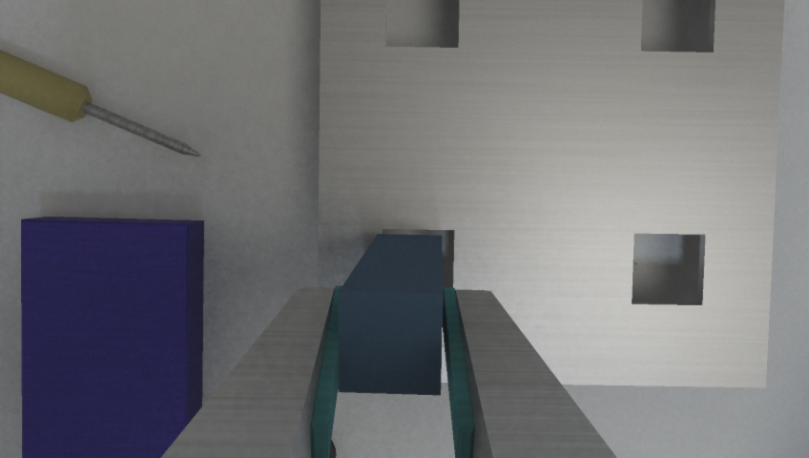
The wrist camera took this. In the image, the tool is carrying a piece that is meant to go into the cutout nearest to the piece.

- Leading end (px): (409, 266)
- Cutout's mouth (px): (418, 265)
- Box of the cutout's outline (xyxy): [381, 228, 454, 301]
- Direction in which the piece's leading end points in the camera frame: [0.05, -0.12, 0.99]
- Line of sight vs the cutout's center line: 7 degrees
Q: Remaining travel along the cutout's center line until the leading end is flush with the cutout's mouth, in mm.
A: Unclear when looking along the axis: about 0 to 14 mm. A look from the side would help.
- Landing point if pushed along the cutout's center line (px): (408, 264)
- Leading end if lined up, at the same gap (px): (418, 267)
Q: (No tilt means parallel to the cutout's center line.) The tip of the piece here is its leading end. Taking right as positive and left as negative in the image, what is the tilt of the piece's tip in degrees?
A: 3°
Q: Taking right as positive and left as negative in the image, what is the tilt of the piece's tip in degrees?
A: 3°
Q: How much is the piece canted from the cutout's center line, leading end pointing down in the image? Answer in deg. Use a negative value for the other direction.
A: -3
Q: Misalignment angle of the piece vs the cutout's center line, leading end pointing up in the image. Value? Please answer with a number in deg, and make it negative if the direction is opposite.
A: 3
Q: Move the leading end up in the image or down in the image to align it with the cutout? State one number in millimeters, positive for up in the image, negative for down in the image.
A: 0
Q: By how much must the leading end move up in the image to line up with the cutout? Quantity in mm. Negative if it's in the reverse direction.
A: 0
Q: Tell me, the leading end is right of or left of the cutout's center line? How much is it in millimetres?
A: Left, 2 mm
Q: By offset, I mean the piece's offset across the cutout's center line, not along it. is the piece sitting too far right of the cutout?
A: no
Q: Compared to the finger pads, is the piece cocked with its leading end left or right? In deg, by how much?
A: Right, 3 degrees
